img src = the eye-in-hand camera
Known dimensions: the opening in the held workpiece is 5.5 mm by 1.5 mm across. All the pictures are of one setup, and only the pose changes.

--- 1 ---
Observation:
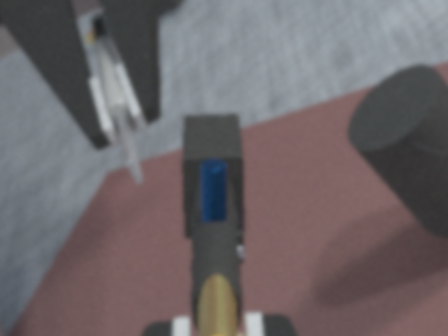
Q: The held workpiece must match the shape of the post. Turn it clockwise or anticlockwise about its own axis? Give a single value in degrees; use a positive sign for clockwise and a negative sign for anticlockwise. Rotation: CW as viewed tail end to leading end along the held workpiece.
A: -24
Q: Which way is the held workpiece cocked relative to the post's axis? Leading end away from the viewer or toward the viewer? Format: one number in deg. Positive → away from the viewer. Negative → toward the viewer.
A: -2
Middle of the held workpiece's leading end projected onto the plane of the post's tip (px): [206, 137]
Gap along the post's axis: 7 mm

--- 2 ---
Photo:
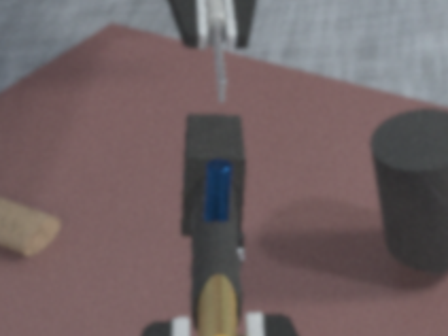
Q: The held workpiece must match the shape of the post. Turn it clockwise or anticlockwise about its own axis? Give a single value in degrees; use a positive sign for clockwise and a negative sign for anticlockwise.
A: 0
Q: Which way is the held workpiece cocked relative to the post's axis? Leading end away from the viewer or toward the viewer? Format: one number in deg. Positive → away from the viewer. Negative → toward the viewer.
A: 6
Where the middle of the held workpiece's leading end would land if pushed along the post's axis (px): [206, 88]
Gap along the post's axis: 25 mm
